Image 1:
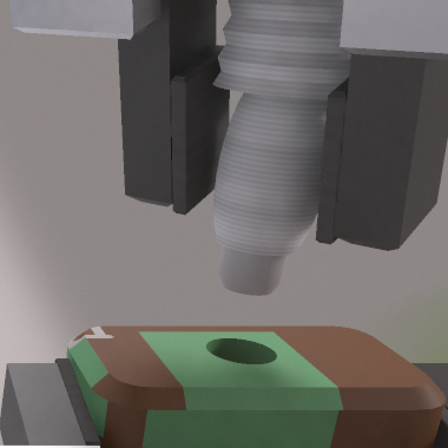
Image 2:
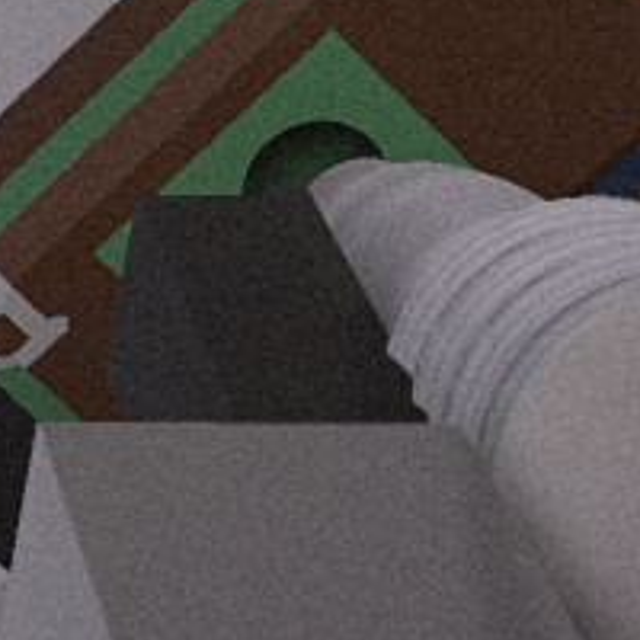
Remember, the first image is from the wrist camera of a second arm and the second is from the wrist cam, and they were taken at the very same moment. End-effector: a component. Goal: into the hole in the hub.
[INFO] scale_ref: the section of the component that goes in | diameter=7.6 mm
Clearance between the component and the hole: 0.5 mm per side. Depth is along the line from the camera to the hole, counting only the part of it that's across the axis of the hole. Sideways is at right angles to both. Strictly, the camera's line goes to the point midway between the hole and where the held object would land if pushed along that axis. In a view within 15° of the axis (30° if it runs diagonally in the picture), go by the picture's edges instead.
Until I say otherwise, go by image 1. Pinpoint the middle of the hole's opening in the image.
(241, 350)

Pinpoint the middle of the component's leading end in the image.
(246, 287)

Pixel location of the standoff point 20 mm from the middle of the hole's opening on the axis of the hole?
(268, 201)

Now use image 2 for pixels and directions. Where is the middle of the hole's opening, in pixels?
(316, 191)

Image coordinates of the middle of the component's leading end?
(350, 217)

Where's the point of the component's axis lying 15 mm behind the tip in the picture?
(472, 306)

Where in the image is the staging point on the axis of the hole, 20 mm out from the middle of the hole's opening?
(459, 311)

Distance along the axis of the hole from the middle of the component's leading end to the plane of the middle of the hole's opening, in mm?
8.2 mm

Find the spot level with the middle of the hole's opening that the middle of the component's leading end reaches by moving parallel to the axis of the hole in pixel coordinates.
(297, 172)

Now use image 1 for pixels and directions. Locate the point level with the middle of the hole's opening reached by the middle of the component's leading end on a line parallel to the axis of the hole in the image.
(236, 346)

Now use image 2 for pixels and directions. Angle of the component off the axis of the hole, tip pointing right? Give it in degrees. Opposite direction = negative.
-1

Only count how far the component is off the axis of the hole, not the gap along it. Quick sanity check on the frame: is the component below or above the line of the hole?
Above

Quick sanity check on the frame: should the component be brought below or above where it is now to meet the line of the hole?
Below

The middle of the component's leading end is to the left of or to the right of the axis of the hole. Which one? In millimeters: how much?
1.2 mm left

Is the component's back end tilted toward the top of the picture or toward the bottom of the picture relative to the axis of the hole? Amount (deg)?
1° up

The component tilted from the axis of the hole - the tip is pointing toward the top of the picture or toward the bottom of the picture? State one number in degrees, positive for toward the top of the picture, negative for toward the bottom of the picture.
-1

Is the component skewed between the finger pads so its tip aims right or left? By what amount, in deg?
1° left
